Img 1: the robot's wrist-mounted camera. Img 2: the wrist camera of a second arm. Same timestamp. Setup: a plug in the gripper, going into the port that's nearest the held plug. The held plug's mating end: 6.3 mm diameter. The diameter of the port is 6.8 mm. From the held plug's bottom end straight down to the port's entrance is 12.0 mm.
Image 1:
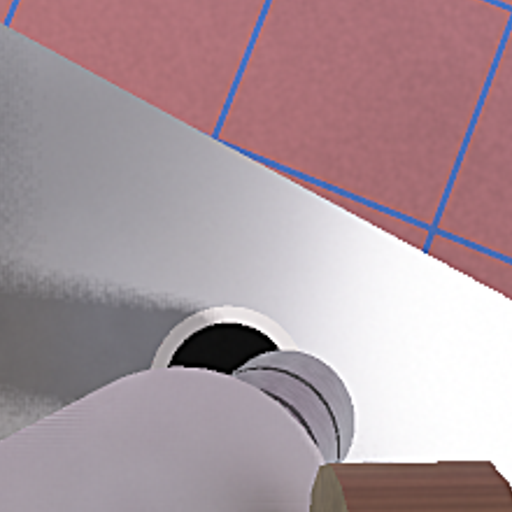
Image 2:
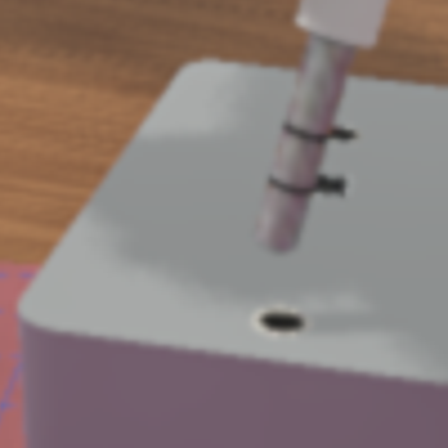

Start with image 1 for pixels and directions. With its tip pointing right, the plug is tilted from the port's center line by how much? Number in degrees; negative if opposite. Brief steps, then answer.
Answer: Tip at (289, 417)
20 mm back along its center line: (227, 484)
If it were straight, that would be at (341, 484)
The difference has a component of 113.6 px left
At about 27.0 px/mm, that's 113.6 / 27.0 = 4.2 mm
Its back end leans asin(4.2 / 20) = 12° that way, so its tip points right
=> 12
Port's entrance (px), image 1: (228, 388)
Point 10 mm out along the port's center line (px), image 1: (242, 410)
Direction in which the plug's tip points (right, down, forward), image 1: [0.18, 0.14, 0.97]
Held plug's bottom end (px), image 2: (273, 246)
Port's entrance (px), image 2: (281, 321)
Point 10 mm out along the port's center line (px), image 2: (286, 258)
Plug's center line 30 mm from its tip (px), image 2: (335, 32)
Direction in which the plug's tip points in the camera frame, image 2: [-0.26, 0.84, 0.48]
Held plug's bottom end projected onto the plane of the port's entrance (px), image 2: (267, 323)
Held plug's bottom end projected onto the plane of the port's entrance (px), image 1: (267, 389)
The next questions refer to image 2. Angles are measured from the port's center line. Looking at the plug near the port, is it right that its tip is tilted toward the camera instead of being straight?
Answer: Yes
